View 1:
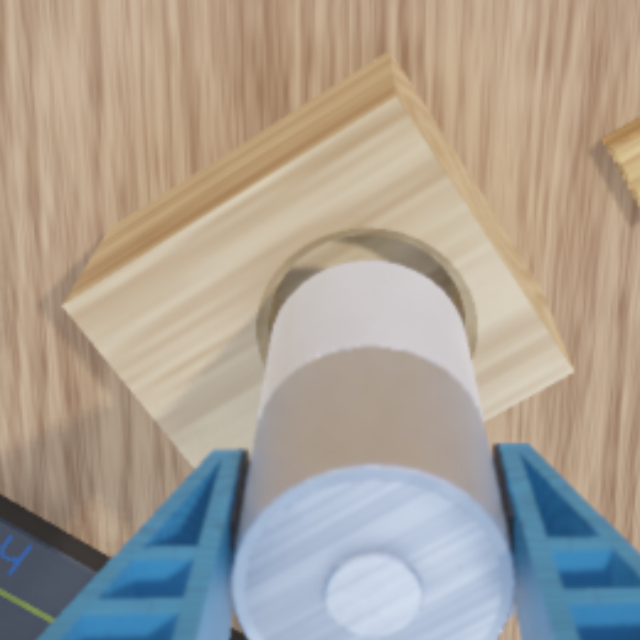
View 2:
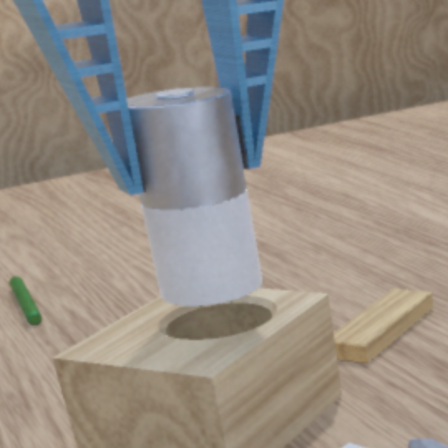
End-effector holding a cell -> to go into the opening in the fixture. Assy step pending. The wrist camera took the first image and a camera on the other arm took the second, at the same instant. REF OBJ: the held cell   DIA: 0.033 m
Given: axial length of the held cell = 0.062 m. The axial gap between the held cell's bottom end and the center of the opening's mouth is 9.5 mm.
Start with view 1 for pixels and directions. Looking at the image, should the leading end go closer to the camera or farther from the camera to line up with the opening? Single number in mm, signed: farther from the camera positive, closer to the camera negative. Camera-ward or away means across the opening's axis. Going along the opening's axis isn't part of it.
1.1
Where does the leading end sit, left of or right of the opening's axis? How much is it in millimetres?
right, 0.2 mm
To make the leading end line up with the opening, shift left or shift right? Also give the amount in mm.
left, 0.2 mm
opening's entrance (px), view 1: [367, 331]
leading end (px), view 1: [368, 350]
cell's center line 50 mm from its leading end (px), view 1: [372, 532]
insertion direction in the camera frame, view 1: [-0.01, -0.34, 0.94]
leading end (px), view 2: [212, 288]
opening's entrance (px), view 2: [218, 316]
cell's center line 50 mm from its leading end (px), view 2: [182, 133]
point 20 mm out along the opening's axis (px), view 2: [207, 258]
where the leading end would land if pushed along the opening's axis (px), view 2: [217, 315]
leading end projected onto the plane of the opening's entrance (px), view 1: [367, 326]
